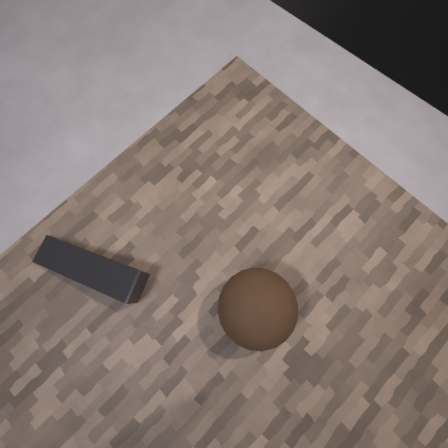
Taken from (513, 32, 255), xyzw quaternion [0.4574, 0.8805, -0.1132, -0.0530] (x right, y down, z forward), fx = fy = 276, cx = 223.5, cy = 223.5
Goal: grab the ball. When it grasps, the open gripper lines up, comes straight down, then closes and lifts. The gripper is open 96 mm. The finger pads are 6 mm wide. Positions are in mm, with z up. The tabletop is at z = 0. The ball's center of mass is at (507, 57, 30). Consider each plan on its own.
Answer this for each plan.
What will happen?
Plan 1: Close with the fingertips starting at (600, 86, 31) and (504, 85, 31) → A finger hits the ball on the way in.
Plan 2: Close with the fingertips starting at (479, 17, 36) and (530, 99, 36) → It's held firmly, and lifts cleanly.
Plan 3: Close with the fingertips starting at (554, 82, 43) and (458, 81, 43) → It slips out as the fingers close.
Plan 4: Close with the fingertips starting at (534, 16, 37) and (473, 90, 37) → It's held firmly, and lifts cleanly.
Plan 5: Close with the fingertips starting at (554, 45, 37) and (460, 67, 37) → It's held firmly, and lifts cleanly.
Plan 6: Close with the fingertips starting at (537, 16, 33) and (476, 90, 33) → It's held firmly, and lifts cleanly.
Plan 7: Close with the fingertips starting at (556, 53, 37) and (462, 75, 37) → It's held firmly, and lifts cleanly.
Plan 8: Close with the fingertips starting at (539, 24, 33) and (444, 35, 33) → A finger catches its edge, and pushes it aside.
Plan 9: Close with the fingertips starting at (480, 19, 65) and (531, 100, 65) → The fingers miss it, and close on air.
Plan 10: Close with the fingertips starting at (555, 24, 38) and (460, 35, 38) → It slips out as the fingers close.
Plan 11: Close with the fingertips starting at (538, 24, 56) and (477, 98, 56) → It slips out of the fingers as they lift.
